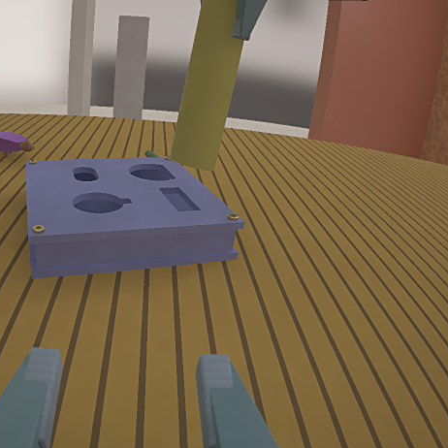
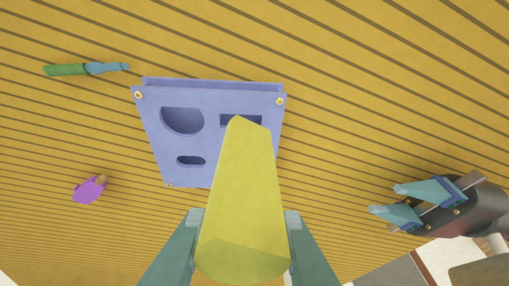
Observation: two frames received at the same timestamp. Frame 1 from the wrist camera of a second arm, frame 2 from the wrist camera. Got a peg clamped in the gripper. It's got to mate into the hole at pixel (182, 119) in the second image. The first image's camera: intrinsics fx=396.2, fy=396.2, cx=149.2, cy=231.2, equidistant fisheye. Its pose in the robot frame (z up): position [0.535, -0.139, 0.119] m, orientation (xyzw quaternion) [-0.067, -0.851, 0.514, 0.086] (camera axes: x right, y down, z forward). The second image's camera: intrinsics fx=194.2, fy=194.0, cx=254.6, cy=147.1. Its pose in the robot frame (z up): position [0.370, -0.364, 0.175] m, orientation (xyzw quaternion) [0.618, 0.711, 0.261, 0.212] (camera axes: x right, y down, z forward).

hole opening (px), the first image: [154, 171]
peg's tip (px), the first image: [197, 162]
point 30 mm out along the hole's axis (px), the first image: [157, 132]
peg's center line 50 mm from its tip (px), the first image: [215, 80]
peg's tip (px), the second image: [248, 132]
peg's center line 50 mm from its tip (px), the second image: [246, 175]
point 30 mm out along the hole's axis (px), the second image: [171, 140]
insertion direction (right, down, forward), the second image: [-0.02, -0.63, 0.77]
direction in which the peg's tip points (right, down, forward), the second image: [-0.01, -0.54, 0.84]
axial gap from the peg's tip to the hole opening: 26 mm
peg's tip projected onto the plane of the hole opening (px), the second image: [248, 115]
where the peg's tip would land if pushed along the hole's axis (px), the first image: [192, 202]

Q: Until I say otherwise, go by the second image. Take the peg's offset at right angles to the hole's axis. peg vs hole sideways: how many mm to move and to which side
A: 54 mm, left

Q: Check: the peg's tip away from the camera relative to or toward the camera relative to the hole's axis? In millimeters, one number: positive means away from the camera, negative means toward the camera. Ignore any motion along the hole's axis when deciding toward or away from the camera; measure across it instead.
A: -23

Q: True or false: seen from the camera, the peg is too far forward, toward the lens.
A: True

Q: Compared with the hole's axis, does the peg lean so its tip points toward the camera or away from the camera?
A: away

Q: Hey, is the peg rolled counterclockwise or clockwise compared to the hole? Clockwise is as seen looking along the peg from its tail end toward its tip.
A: clockwise

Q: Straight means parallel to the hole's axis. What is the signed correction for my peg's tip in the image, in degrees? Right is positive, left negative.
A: -3°

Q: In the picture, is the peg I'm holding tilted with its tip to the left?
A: No

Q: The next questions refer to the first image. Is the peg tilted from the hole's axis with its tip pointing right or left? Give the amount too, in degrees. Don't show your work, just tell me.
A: left, 6°
